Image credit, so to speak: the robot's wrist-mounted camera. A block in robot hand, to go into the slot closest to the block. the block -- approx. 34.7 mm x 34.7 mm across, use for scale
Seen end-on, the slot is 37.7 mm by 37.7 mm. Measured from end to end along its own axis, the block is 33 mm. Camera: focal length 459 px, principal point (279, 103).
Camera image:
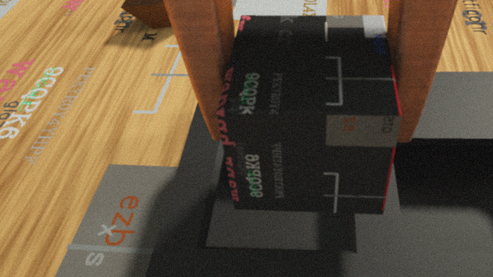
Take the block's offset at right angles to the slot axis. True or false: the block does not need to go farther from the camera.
False
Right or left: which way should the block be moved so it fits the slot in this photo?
left
